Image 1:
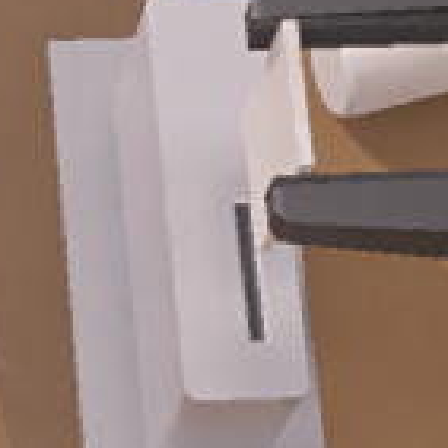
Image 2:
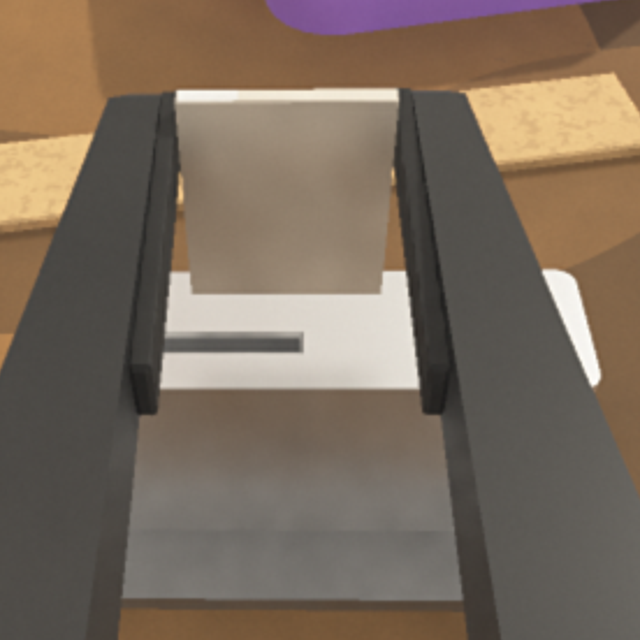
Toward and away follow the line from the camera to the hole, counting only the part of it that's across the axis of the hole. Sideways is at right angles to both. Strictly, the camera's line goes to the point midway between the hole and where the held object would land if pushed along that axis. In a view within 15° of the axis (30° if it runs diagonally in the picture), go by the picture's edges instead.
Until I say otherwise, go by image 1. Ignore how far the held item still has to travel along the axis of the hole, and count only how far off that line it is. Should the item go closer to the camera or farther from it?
Closer
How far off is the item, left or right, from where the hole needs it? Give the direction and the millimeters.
5.2 mm left
